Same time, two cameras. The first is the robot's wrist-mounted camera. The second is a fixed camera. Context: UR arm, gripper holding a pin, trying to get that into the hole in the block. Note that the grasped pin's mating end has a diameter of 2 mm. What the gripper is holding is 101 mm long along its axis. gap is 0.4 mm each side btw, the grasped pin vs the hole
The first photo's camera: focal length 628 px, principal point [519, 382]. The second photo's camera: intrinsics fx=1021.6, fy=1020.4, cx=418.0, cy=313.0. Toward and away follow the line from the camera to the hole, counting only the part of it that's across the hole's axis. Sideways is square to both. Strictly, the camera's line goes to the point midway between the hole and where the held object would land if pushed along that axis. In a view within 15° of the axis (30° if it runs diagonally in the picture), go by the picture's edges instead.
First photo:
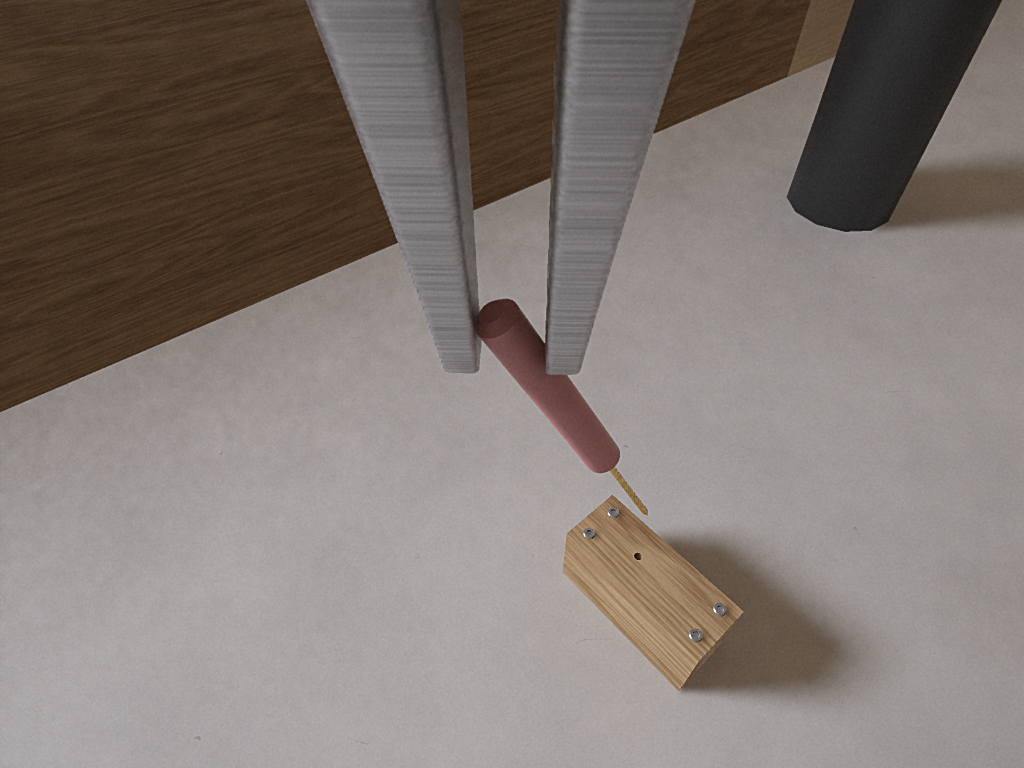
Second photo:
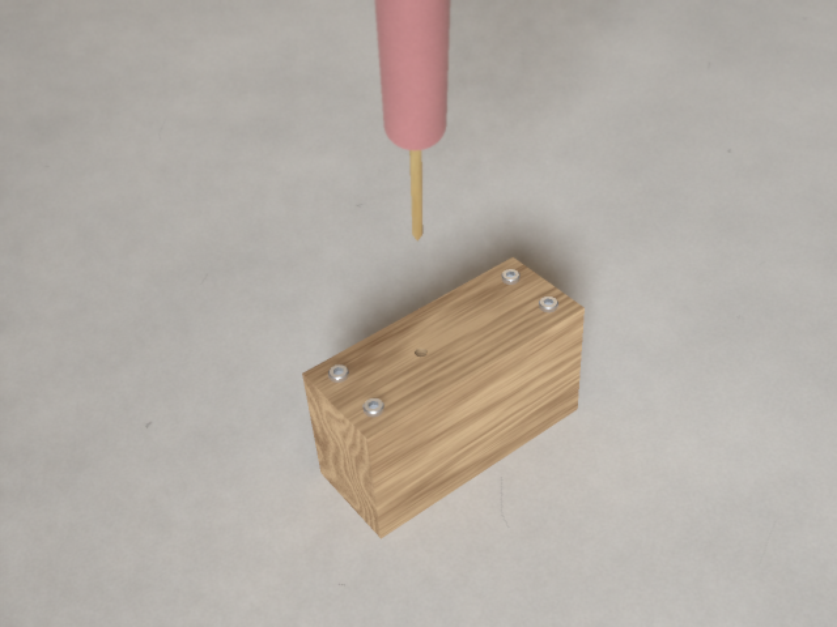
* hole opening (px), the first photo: [638, 556]
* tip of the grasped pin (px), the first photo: [647, 514]
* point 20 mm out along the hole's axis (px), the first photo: [646, 528]
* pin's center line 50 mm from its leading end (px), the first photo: [588, 438]
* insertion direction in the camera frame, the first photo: [0.01, 0.65, 0.76]
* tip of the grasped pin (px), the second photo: [417, 240]
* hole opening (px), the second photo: [421, 352]
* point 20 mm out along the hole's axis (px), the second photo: [415, 279]
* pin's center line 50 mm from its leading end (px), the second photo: [414, 84]
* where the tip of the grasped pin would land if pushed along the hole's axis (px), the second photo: [426, 357]
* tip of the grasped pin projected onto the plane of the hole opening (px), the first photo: [634, 559]
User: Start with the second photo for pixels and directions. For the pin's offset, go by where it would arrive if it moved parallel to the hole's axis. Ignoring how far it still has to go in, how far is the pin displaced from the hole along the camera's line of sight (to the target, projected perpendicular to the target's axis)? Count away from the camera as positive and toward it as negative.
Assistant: -1.7 mm
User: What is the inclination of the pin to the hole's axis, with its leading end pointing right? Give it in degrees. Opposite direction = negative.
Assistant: -1.2
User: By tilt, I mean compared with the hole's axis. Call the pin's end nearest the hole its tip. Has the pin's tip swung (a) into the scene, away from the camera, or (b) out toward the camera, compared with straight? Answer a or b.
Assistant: a
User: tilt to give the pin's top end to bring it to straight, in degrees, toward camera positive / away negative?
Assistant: -26.1°
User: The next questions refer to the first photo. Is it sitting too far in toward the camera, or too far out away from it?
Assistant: Too far in toward the camera
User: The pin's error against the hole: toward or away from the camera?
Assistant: Toward
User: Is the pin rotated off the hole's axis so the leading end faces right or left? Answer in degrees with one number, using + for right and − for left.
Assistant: 22.0
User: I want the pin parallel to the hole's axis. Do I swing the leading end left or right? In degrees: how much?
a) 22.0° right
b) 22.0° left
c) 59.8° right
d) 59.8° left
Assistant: b
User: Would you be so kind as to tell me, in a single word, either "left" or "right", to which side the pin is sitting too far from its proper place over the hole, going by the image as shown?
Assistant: left
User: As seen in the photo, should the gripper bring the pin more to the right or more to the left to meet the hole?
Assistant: It should bring it more to the right.
